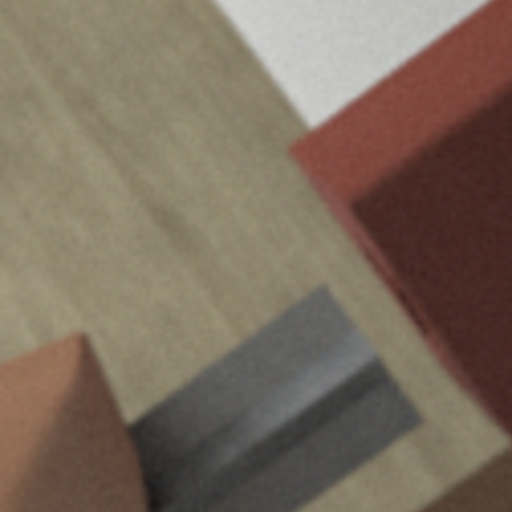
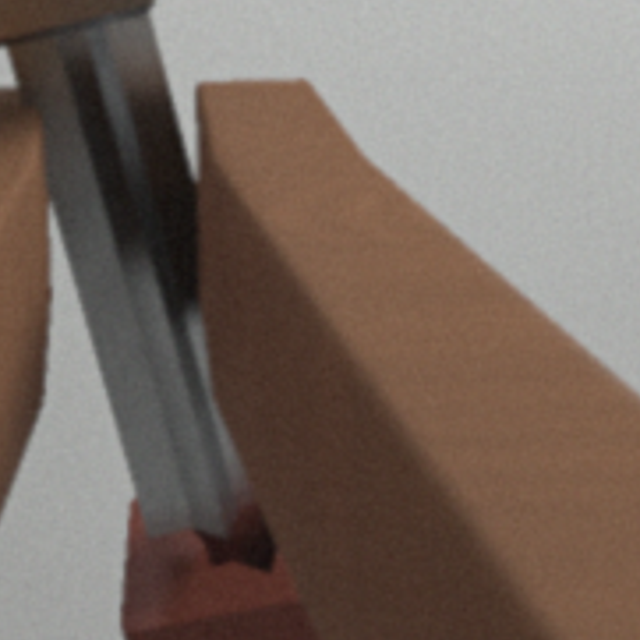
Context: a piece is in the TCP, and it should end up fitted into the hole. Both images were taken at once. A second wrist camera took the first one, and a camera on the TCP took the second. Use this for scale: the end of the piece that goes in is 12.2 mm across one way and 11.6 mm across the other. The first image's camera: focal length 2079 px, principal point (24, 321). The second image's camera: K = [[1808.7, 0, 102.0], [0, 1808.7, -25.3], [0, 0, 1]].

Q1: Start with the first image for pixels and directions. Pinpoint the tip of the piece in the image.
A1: (372, 351)

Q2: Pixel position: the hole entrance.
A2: (397, 293)

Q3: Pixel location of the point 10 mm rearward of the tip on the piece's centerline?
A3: (259, 432)

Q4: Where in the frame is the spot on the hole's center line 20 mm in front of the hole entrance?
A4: (171, 456)

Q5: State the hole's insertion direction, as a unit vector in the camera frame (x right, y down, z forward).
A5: [0.80, -0.59, -0.10]

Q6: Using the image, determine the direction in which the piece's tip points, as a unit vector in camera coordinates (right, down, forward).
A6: [0.80, -0.59, -0.10]

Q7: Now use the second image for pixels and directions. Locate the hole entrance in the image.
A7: (245, 536)

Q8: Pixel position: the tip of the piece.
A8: (208, 503)

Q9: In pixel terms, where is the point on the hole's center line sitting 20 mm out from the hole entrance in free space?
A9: (190, 335)

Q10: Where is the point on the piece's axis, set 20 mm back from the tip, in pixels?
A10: (151, 301)

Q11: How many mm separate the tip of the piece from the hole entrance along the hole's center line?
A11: 4 mm

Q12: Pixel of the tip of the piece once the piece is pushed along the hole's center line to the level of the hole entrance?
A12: (218, 541)

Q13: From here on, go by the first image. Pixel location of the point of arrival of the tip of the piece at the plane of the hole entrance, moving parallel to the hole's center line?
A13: (416, 319)

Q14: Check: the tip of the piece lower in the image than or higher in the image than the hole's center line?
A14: lower

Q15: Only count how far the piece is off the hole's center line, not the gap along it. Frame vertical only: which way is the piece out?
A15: Toward the bottom

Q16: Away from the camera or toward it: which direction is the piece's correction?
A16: Toward the camera.

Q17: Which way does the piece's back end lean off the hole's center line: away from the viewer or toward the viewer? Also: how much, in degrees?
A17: 0.0°

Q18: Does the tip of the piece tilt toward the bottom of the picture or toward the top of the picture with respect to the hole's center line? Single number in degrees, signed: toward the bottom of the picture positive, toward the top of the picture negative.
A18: 0.0
